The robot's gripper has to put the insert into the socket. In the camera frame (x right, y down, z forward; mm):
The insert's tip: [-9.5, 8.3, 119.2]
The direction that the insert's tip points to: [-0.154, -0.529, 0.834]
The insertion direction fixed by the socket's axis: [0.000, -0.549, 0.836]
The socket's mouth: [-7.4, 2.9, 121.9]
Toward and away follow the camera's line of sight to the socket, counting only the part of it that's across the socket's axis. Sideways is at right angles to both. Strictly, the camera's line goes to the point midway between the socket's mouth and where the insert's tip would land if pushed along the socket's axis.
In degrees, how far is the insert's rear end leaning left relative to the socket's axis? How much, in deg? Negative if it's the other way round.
-9

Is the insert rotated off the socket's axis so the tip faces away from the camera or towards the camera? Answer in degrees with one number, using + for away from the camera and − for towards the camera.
2

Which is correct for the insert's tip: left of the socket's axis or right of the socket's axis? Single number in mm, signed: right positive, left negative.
-2

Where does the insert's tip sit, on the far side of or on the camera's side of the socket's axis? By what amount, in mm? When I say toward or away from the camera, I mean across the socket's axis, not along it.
Far side, 3 mm
